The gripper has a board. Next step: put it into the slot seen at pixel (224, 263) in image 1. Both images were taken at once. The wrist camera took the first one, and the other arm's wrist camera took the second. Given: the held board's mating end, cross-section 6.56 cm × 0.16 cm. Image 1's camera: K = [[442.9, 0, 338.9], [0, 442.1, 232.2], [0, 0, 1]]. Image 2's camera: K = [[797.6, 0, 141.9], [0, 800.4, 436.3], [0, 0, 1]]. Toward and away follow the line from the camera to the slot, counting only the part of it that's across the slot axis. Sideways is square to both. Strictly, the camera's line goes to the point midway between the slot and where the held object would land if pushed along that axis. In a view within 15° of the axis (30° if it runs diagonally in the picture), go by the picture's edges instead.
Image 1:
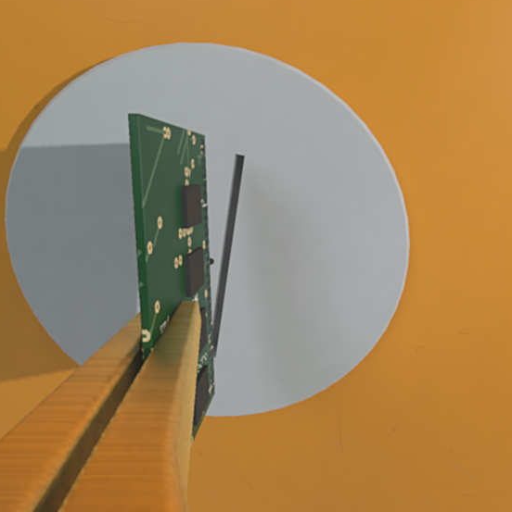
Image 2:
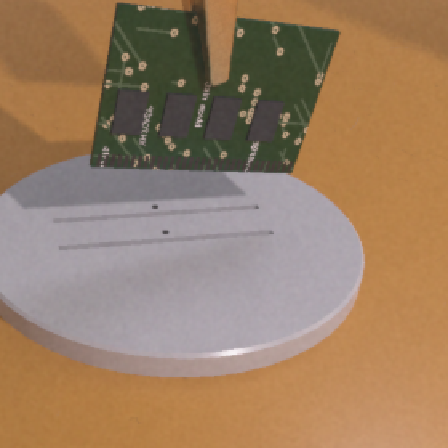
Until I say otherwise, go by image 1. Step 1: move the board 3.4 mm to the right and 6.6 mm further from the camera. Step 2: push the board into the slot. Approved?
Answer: Not yet. Tilt the board's rear end 5 degrees to the right and 10 degrees further from the camera, pivoting on its leading end. Twist it 11 degrees clockwise, as seen from its rear end. Then make that move, and slide it straight in.
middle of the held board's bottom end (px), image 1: [207, 269]
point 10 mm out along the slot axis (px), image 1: [217, 277]
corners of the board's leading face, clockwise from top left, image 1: [198, 140], [205, 140], [214, 388], [208, 388]
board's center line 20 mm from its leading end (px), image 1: [183, 290]
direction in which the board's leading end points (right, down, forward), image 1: [-0.06, -0.14, 0.99]
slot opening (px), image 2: [168, 240]
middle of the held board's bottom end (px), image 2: [196, 169]
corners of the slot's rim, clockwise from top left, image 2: [59, 245], [270, 230], [273, 234], [60, 250]
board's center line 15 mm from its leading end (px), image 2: [209, 118]
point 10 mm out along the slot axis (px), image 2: [169, 210]
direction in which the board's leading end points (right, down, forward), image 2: [-0.20, 0.74, 0.65]
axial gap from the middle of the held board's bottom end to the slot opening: 21.6 mm
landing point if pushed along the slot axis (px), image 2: [190, 236]
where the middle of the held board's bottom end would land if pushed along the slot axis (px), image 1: [224, 240]
